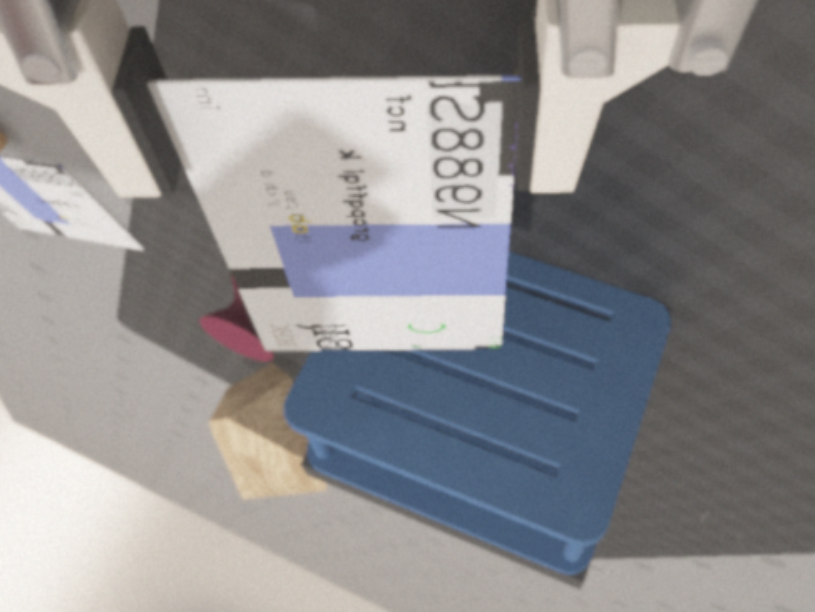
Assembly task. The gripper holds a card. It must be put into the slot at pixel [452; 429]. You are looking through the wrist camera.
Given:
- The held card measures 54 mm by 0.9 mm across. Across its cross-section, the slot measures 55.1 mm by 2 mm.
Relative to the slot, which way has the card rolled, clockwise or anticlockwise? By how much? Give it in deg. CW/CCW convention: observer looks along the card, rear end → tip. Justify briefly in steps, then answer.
Across its tip, its midline runs from (272, 348) to (494, 346)
Matched to the slot, that would run from (285, 311) to (486, 386)
So it's rolled about 23° anticlockwise
So: Anticlockwise, 23 degrees

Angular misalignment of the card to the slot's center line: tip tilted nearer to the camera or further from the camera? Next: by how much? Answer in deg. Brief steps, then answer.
If it were straight, the card would be seen about 26° from end-on
It's seen about 27° from end-on
Its rear end leans 27 - 26 = 1° further from the camera, so its tip points nearer to the camera
So: Nearer, 1 degree

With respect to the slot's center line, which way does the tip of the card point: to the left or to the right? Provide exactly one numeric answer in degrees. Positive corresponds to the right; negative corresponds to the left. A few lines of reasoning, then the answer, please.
Tip at (383, 347)
50 mm back along its center line: (360, 222)
If it were straight, that would be at (355, 229)
The difference has a component of 6.1 px to the right
At about 5.58 px/mm, that's 6.1 / 5.58 = 1.1 mm
Its rear end leans asin(1.1 / 50) = 1° that way, so its tip points to the left
So: -1

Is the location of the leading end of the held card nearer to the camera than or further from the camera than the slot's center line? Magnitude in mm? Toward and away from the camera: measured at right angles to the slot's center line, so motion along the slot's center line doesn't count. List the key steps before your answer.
Tip at (383, 347), slot at (452, 429)
Gap along the axis ≈ 28.3 mm
Pushed straight in, it lands at (394, 394)
Its miss has a component of 45.5 px further from the camera
Scale that way ≈ 3.71 px/mm
Offset = 45.5 / 3.71 = 12.3 mm
So: Further, 12.3 mm
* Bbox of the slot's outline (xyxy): [353, 388, 556, 473]
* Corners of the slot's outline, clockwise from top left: (357, 388), (556, 466), (553, 473), (353, 395)
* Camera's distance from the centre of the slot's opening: 21.7 cm
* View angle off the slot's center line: 20 degrees
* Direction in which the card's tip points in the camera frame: [0.01, 0.55, 0.84]
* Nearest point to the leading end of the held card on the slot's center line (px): (448, 386)
